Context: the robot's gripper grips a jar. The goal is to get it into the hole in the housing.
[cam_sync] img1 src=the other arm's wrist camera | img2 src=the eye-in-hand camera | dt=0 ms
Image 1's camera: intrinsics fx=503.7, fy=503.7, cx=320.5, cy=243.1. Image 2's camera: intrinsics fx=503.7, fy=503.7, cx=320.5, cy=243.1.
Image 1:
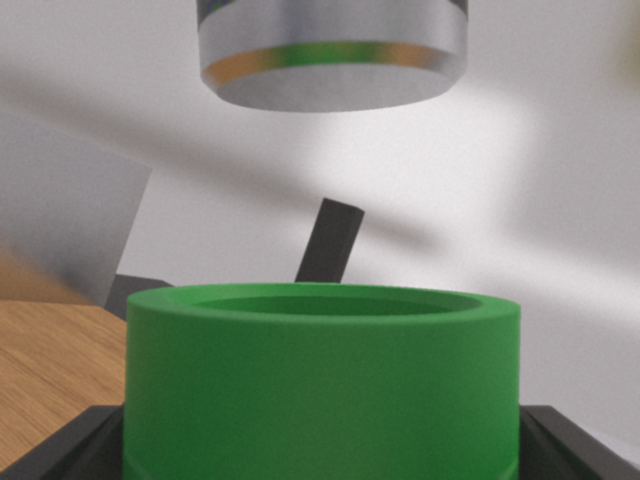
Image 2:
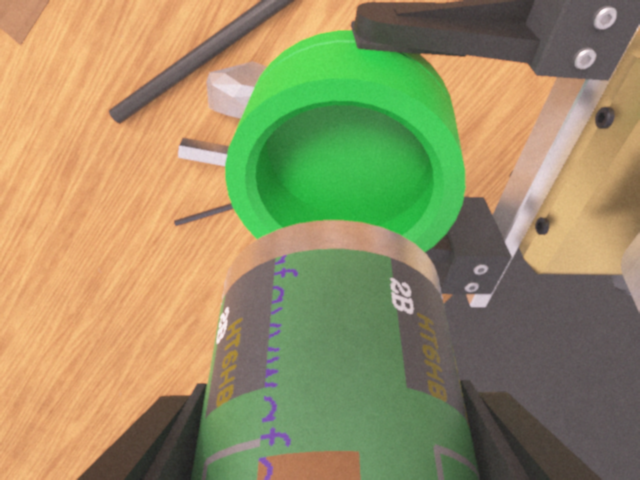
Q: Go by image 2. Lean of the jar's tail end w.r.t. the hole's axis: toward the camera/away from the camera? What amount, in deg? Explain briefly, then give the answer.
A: If it were straight, the jar would be seen about 48° from end-on
It's seen about 52° from end-on
Its tail end leans 52 - 48 = 4° away from the camera, so its leading end points toward the camera
So: Away, 4°
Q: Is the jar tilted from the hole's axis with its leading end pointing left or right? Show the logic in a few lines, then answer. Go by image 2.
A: Leading end at x=331, y=287
30 mm back along its center line: x=334, y=458
If it were straight, that would be at x=312, y=451
The difference has a component of 22.3 px right
At about 7.28 px/mm, that's 22.3 / 7.28 = 3.1 mm
Its tail end leans asin(3.1 / 30) = 6° that way, so its leading end points left
So: Left
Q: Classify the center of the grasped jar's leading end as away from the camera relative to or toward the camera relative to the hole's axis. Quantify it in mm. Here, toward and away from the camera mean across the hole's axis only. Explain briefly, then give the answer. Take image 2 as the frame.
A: Image 2: leading end at x=331, y=287, hole at x=342, y=191
Image 1: leading end at x=333, y=94, hole at x=323, y=295
Let g be the gap along the axis, d the offset away from image 2's camera, and s the offset to the right in image 2
s ≈ -0.1 mm
In image 2 it looks 17.2 mm out along the axis: 0.61 g + 0.79 d = 17.2
In image 1 it looks 29.1 mm out along the axis: 1.0 g - 0.01 d - 0.09 s = 29.1
Solving: g = 29.1 mm, d = -0.7 mm
So: Toward, 0.7 mm
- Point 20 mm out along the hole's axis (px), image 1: x=326, y=157
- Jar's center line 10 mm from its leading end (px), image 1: x=331, y=22
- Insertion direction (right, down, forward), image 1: [-0.02, 1.00, -0.01]
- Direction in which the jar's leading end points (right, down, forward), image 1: [0.03, 0.99, 0.10]
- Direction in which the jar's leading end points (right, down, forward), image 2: [0.00, -0.73, 0.68]
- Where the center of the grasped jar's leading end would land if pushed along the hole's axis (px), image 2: x=342, y=189
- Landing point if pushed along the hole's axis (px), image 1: x=329, y=295
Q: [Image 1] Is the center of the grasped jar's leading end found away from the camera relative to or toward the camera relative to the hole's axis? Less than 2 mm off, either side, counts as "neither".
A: neither
